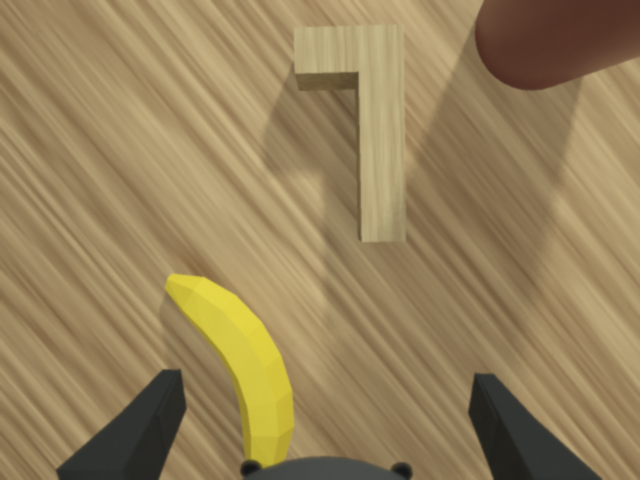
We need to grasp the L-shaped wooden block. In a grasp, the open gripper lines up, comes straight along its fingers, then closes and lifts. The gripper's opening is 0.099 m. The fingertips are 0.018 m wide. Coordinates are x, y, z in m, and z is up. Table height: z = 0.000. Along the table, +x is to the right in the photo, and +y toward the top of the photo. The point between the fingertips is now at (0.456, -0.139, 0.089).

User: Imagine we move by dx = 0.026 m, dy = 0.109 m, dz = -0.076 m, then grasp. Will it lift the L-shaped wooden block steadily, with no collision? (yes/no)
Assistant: yes

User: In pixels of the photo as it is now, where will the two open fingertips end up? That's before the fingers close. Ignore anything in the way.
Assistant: (280, 120) and (476, 120)

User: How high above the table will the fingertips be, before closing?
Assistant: 0.014 m
